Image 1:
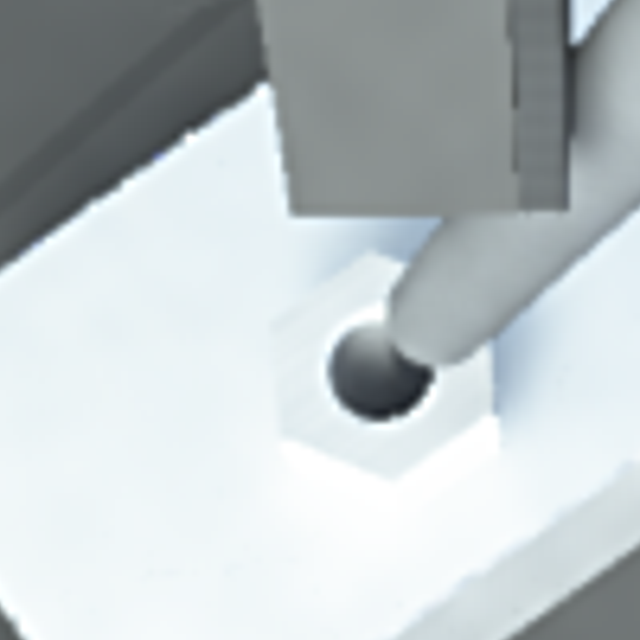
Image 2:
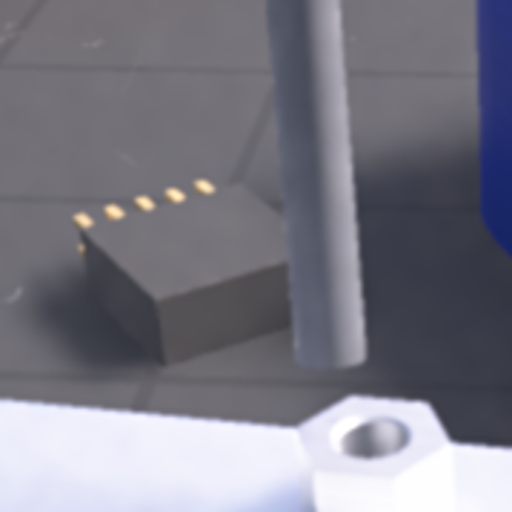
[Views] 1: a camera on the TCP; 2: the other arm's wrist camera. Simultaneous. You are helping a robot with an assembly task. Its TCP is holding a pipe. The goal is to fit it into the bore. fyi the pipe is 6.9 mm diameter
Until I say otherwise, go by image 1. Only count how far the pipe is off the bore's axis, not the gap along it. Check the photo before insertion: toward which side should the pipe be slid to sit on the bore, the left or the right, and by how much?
The left, 5 mm

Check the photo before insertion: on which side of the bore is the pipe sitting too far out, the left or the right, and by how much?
The right, 5 mm

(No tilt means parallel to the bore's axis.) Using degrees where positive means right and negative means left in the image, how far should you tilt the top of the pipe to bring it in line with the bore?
-9.4°

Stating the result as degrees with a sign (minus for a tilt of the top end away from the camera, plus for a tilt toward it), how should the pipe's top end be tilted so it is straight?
-11.8°

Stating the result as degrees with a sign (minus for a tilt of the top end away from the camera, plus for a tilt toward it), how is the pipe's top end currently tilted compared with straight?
+11.8°

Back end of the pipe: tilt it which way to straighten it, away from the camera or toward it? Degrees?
Away from the camera, 11.8°
